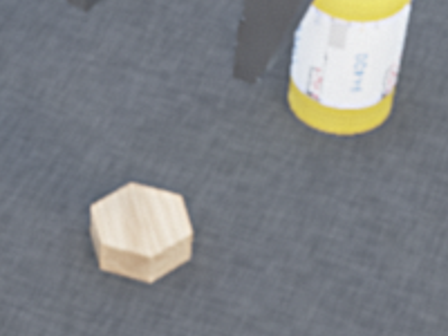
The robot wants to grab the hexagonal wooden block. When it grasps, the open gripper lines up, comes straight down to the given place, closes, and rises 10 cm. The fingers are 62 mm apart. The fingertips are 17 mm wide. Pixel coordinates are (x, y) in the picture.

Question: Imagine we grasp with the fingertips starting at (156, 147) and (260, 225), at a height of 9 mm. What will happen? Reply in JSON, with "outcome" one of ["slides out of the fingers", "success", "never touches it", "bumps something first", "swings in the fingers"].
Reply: {"outcome": "never touches it"}
